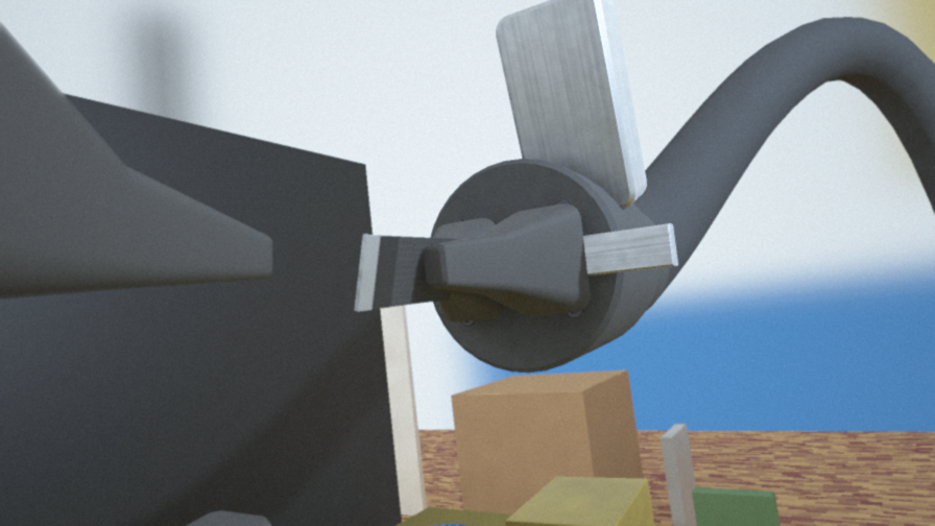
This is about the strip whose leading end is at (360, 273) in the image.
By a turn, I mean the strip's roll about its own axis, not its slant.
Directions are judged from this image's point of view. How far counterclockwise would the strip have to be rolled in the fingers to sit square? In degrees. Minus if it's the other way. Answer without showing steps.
16
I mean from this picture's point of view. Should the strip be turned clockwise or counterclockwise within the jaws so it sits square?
Counterclockwise
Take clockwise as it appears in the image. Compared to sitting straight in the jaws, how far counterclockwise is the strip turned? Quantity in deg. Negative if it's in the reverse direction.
-16
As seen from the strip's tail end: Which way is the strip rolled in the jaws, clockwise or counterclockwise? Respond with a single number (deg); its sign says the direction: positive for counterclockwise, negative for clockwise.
16
